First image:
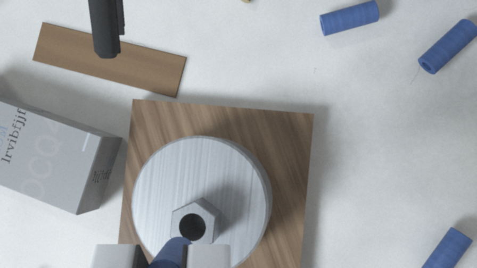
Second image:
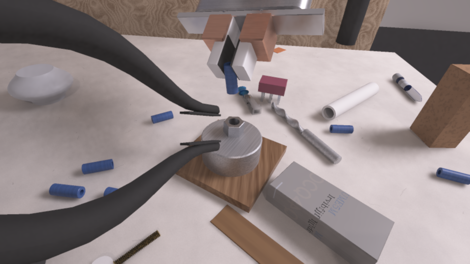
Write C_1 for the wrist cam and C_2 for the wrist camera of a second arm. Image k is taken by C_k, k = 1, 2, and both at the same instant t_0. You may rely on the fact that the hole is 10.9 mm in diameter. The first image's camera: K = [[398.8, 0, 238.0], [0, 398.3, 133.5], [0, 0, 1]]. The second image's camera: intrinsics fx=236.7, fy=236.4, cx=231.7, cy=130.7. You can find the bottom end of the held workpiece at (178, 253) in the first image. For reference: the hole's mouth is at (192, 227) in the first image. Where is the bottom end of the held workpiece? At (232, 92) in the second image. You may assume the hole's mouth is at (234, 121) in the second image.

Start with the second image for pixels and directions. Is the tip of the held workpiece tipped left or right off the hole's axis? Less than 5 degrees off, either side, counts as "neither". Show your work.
Tip at (232, 92)
20 mm back along its center line: (230, 70)
If it were straight, that would be at (233, 71)
The difference has a component of 3.3 px left
At about 1.18 px/mm, that's 3.3 / 1.18 = 2.8 mm
Its tail end leans asin(2.8 / 20) = 8° that way, so its tip points right
So: Right

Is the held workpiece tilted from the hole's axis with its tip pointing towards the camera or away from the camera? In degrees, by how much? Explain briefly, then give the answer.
If it were straight, the held workpiece would be seen about 60° from end-on
It's seen about 64° from end-on
Its tail end leans 64 - 60 = 4° away from the camera, so its tip points towards the camera
So: Towards, 4 degrees

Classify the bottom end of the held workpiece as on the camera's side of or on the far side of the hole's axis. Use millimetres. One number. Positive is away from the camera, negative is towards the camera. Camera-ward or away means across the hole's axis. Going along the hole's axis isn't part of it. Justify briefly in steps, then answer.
The second image: tip at (232, 92), hole at (234, 121)
The first image: tip at (178, 253), hole at (192, 227)
Let g be the gap along the axis, d the offset away from the second image's camera, and s the offset to the right in the second image
s ≈ -2.8 mm
In the second image it looks 26.5 mm out along the axis: 0.8 g + 0.6 d = 26.5
In the first image it looks 4.1 mm across the axis (down is positive): 0.97 d - 0.23 s = 4.1
Solving: g = 30.5 mm, d = 3.6 mm
So: 3.6

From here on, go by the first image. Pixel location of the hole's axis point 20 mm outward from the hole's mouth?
(176, 238)

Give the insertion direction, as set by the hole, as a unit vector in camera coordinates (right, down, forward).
[0.15, 0.04, 0.99]

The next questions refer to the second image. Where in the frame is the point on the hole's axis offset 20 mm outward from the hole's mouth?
(235, 104)

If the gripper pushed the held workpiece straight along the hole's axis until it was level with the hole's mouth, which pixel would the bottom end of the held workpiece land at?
(231, 119)

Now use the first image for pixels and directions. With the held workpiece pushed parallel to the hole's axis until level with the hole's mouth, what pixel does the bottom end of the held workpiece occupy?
(202, 233)

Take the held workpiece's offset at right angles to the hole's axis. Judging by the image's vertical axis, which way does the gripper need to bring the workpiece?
Up

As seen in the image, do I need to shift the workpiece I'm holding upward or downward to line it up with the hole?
upward
